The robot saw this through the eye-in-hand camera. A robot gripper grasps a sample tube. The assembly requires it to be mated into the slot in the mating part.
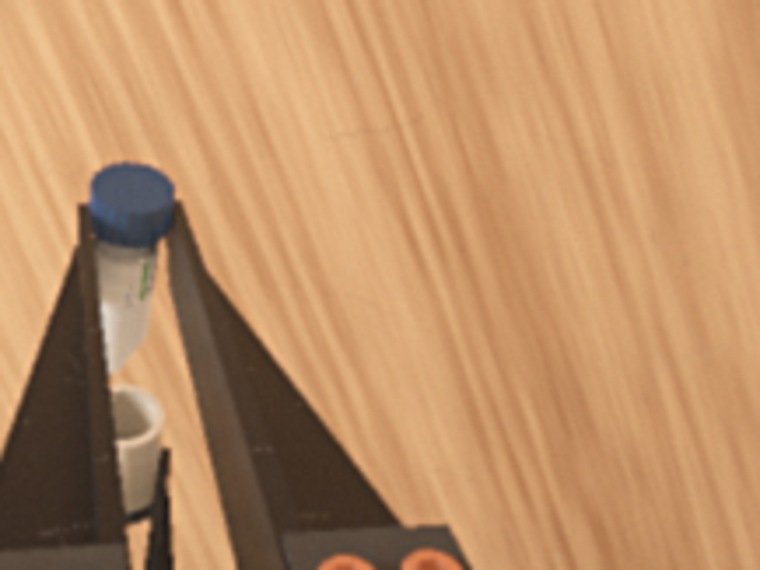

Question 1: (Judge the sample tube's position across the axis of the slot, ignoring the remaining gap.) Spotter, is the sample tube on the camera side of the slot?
No
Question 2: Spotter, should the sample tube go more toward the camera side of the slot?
Yes
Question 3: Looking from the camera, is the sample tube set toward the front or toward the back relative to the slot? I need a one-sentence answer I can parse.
It is set toward the back.
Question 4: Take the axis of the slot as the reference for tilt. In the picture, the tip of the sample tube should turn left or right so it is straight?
right
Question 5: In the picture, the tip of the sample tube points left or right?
left
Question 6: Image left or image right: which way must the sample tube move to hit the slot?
Image right
